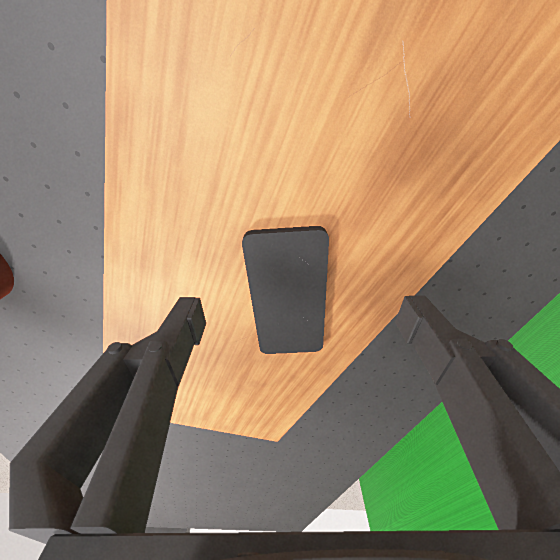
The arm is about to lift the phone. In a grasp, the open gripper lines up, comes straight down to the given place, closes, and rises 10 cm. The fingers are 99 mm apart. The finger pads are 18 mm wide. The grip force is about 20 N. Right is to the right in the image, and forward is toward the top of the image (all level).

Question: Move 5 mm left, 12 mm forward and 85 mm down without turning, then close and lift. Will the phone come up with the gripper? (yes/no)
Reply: no

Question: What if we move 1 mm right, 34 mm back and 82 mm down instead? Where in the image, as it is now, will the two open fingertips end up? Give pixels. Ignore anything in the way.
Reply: (235, 275) and (350, 275)

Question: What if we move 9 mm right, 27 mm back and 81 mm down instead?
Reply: (244, 270) and (362, 269)
